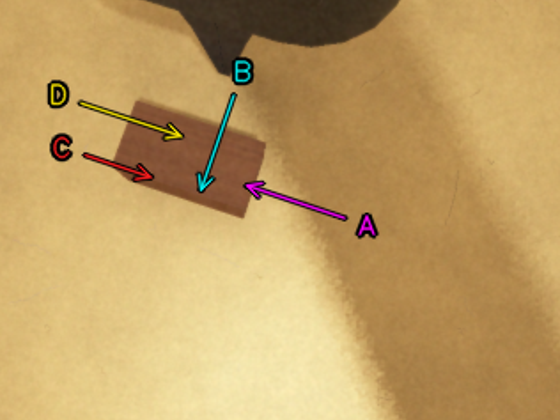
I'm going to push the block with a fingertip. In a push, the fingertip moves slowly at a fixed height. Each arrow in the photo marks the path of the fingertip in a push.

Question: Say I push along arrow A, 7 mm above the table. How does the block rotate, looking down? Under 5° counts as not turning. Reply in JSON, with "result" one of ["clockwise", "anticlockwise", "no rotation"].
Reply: {"result": "no rotation"}

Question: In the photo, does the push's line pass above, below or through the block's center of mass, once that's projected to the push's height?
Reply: Through it

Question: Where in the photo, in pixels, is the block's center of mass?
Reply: (192, 163)

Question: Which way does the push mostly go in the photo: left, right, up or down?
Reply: left
